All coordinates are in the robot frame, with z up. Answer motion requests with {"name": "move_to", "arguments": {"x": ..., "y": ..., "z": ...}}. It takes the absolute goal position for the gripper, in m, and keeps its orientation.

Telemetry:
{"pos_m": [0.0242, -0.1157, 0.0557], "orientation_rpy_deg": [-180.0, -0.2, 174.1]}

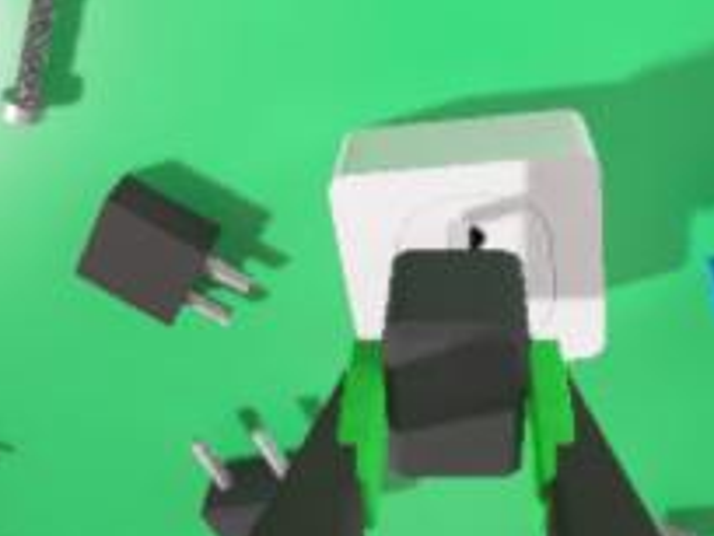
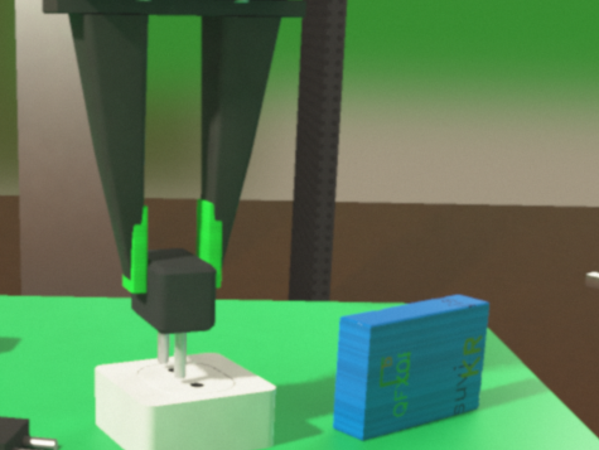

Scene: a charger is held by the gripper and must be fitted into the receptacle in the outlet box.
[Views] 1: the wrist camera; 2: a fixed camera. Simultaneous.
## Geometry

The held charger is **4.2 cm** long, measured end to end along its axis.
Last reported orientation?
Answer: [-180.0, -0.2, 174.1]
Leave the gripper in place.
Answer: {"name": "move_to", "arguments": {"x": 0.0242, "y": -0.1157, "z": 0.0557}}
